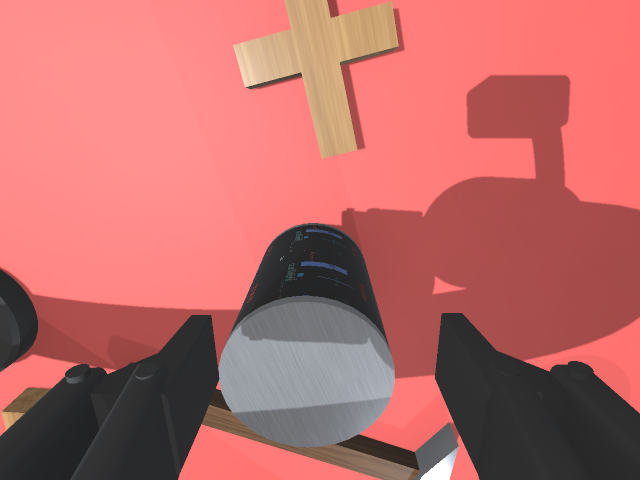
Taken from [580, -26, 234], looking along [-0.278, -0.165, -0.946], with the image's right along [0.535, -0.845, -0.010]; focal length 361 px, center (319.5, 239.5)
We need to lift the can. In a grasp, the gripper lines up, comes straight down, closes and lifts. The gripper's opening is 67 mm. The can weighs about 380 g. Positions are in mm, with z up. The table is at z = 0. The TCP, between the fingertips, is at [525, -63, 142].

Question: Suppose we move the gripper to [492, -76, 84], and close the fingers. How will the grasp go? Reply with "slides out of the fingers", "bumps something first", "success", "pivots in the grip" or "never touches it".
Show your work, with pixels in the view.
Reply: Open fingertips: [242, 337] and [380, 336]
Their height above the table: 84 mm
Way in: a finger hits the can at [231, 395].
Answer: bumps something first
